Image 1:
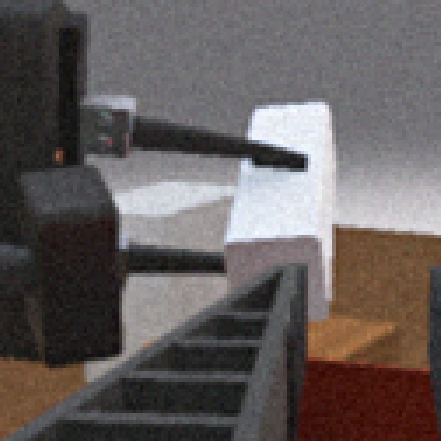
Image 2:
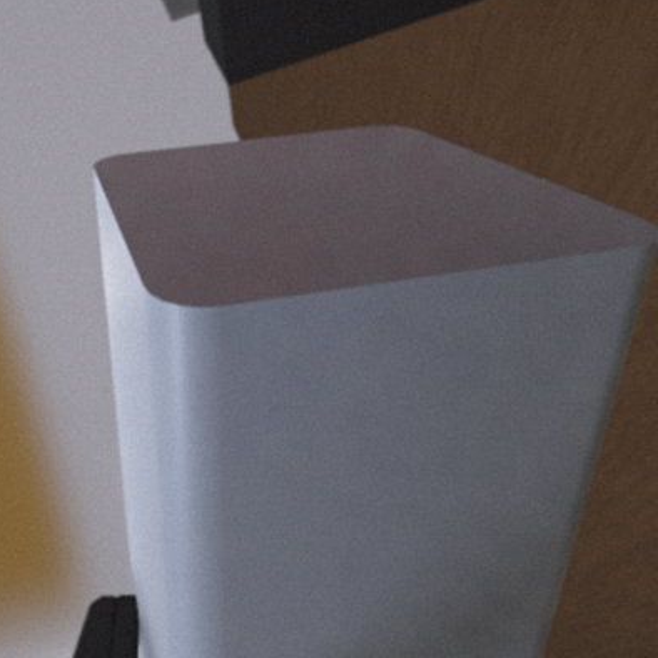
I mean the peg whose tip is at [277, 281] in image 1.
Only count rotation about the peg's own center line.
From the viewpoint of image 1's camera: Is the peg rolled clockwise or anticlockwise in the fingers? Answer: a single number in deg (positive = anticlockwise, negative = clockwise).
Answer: 12.0

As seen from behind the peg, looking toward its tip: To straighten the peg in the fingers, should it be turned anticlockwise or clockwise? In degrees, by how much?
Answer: 12.0° anticlockwise

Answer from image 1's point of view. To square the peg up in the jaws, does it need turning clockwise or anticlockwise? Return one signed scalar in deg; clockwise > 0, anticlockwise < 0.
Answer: 12.0
